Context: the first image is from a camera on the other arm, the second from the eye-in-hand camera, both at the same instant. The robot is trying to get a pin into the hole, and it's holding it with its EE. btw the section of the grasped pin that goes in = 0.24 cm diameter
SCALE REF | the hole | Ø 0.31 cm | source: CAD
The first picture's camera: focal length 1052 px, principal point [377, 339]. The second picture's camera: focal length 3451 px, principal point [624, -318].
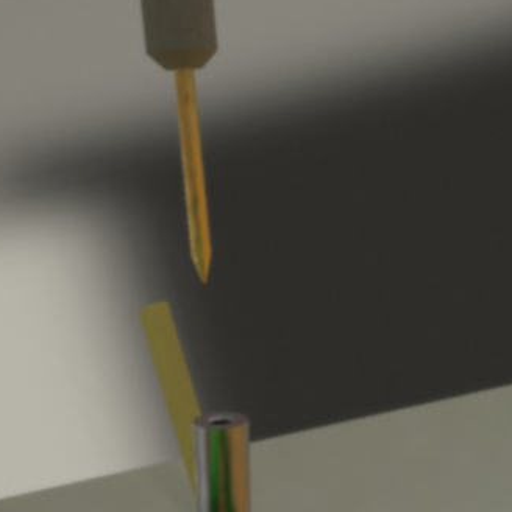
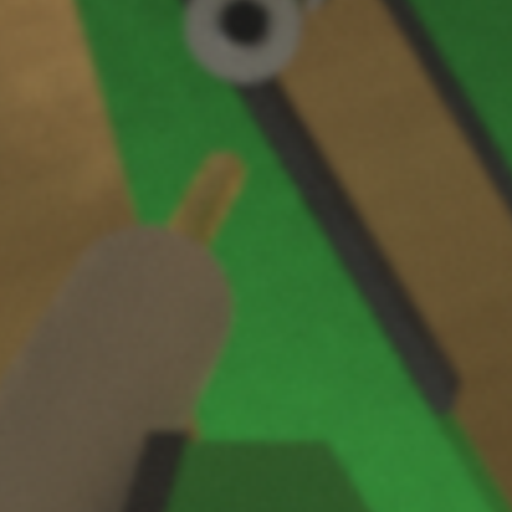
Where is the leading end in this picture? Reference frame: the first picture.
[204, 282]

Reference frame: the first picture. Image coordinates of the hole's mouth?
[220, 420]

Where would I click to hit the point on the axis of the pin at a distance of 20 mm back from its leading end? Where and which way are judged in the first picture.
[188, 118]

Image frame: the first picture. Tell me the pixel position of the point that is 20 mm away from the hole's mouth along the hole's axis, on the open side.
[215, 270]

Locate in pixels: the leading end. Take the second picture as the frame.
[232, 155]

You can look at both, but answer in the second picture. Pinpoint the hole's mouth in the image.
[243, 25]

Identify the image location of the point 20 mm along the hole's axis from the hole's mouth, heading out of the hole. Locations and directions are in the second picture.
[215, 106]

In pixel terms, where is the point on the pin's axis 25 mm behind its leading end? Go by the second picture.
[158, 290]

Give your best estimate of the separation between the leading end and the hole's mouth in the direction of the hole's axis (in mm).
19.0

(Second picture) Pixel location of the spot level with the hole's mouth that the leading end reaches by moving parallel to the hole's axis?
[257, 74]

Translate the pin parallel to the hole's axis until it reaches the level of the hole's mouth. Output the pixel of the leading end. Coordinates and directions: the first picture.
[209, 428]

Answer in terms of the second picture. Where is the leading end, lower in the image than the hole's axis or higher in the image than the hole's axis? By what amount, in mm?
3.2 mm lower

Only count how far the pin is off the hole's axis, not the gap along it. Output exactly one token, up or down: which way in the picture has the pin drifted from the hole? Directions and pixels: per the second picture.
down

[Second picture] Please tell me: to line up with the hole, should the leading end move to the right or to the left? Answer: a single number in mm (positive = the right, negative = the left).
-0.8

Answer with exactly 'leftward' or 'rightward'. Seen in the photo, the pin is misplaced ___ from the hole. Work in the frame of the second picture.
rightward

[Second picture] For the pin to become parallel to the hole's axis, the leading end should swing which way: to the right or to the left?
Left

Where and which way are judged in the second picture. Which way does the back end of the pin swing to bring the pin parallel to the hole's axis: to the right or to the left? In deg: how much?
4 degrees right
